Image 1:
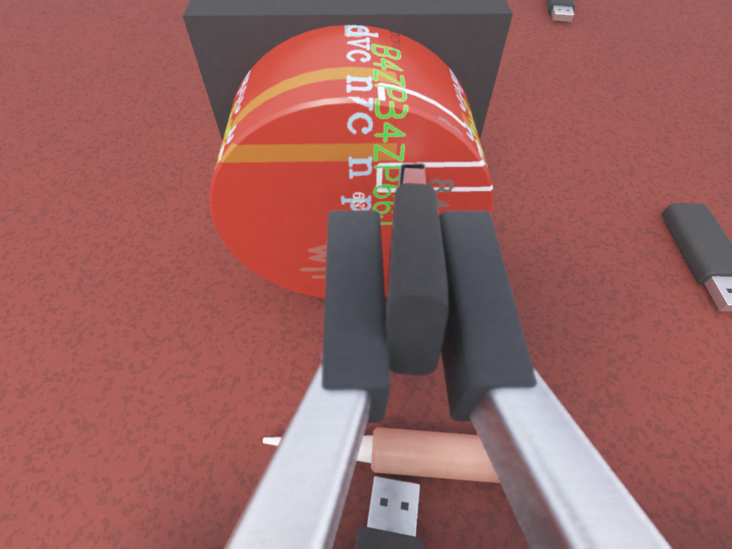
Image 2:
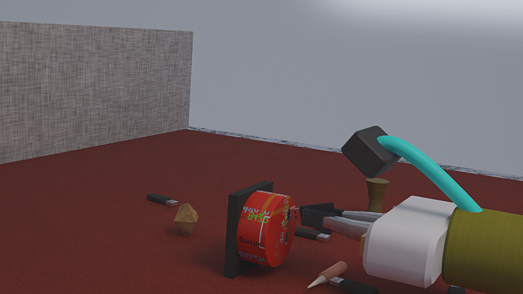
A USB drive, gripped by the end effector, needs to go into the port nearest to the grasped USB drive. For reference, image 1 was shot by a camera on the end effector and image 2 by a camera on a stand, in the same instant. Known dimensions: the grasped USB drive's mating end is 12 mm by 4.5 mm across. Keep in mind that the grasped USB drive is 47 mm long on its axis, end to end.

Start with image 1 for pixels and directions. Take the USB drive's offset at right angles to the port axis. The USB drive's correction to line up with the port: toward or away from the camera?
Away

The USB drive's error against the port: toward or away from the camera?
Toward

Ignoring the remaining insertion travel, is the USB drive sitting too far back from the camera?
No.

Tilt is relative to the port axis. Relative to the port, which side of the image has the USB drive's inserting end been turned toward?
Right

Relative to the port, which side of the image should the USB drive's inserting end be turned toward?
Left

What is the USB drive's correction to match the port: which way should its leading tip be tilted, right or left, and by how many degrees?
Left, 2.7 degrees

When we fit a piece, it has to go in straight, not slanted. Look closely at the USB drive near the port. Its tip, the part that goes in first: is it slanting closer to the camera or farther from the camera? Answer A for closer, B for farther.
B
